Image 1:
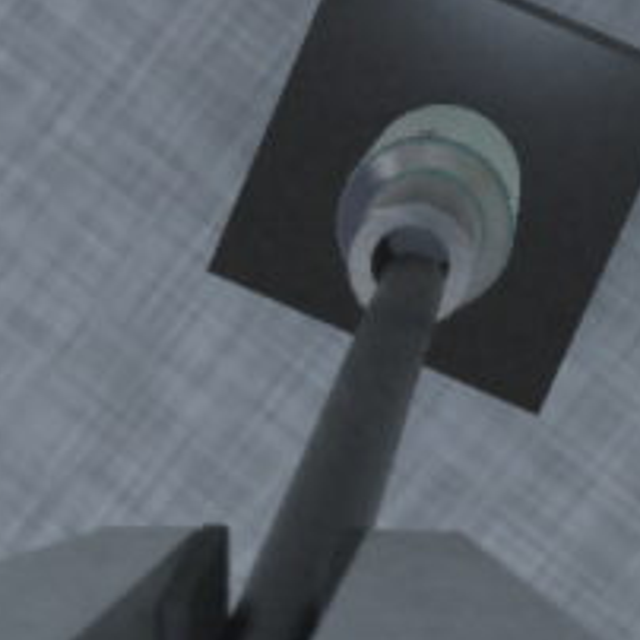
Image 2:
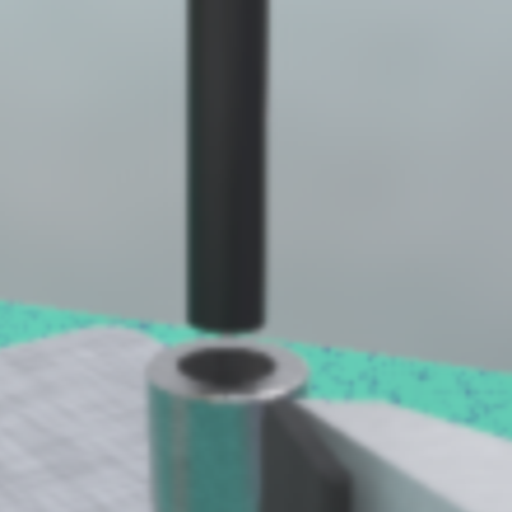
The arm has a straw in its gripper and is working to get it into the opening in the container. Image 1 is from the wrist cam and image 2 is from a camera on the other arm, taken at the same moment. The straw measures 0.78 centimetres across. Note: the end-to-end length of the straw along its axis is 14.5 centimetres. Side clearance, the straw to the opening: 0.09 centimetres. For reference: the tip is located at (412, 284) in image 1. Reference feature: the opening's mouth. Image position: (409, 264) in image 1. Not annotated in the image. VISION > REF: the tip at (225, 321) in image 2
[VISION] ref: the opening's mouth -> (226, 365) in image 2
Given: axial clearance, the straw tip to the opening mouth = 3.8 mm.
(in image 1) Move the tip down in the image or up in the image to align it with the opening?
Up
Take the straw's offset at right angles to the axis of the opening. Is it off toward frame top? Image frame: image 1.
No
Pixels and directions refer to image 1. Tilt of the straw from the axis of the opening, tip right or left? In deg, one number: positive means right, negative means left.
0.9
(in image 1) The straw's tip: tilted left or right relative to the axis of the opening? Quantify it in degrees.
Right, 0.9 deg
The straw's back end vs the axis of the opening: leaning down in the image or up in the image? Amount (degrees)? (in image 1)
Down, 2.4 deg
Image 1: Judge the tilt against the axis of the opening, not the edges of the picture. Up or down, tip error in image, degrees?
Up 2.4°
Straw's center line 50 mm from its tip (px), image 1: (376, 382)
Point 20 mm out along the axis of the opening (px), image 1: (399, 290)
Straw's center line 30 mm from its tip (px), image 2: (227, 20)
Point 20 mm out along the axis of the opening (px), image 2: (221, 169)
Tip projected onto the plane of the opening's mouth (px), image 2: (226, 358)
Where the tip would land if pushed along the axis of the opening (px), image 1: (414, 279)
